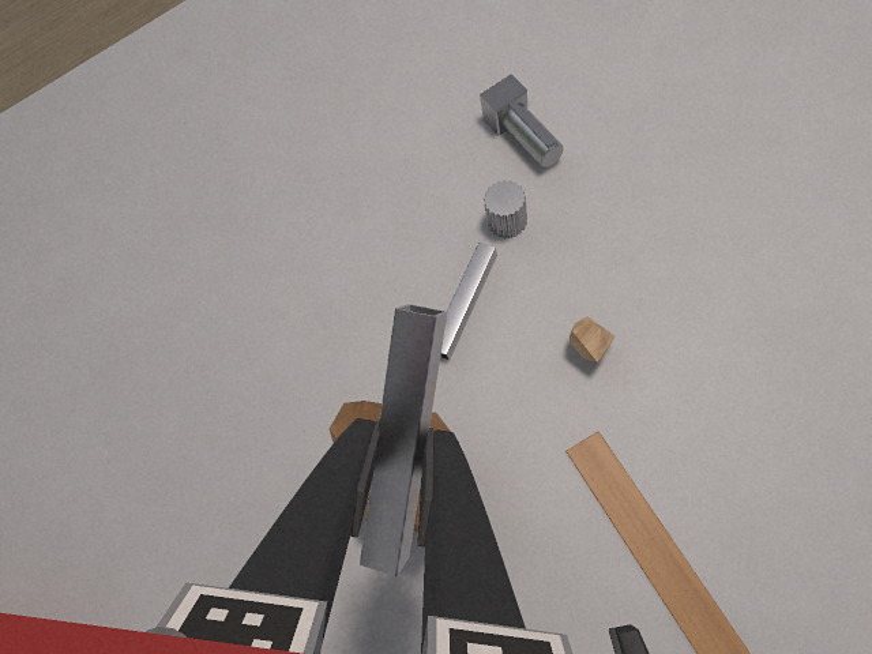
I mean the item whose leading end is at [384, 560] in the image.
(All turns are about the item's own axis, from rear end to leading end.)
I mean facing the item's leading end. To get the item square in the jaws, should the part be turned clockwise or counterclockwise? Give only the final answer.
Clockwise
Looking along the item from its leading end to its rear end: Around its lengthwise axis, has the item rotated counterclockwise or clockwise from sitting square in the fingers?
Counterclockwise
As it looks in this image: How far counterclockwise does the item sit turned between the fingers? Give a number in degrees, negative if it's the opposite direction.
-16
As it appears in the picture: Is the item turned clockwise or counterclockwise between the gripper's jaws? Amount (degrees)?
Clockwise, 16°
